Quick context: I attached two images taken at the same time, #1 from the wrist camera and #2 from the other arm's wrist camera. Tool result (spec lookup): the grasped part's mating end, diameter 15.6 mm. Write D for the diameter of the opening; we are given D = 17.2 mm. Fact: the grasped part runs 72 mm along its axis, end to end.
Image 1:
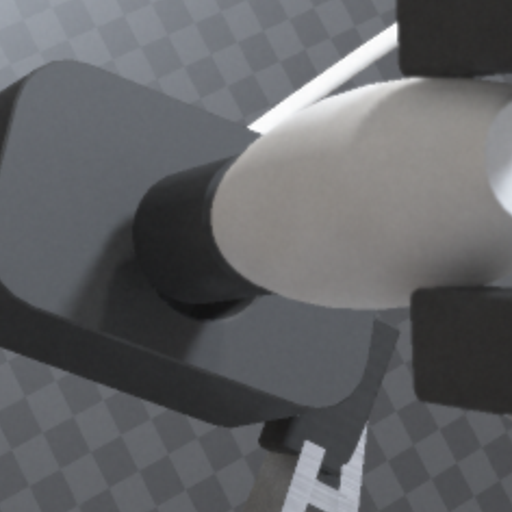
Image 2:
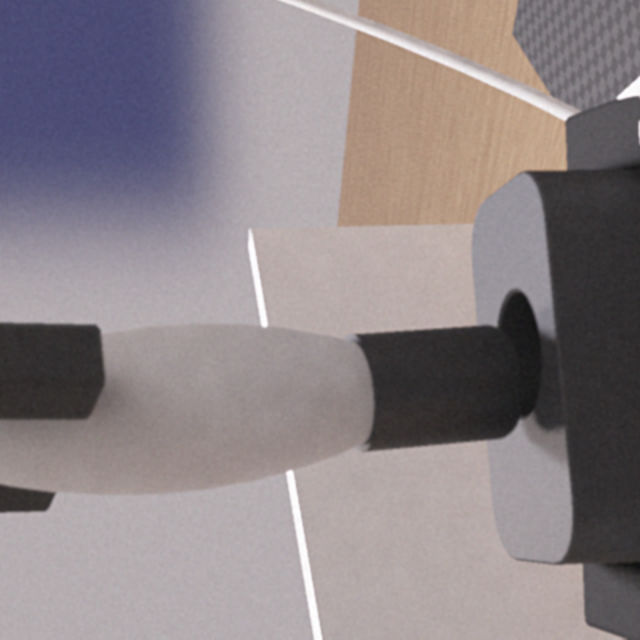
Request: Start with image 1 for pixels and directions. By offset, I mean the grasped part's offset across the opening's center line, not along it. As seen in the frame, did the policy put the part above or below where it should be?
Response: Above

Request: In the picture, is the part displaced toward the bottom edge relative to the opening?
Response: No

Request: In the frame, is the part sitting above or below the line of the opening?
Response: Above

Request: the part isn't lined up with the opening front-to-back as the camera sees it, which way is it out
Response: forward, toward the camera

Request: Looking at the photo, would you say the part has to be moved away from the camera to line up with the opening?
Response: Yes

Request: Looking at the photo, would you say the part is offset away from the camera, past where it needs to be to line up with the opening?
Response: No

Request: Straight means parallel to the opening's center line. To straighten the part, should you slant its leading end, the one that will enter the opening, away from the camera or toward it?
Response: toward

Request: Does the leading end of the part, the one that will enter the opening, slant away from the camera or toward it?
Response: away

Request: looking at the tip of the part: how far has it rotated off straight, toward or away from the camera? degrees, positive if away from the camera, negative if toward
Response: +7°

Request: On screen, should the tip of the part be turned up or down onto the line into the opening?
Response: down

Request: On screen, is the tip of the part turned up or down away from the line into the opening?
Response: up
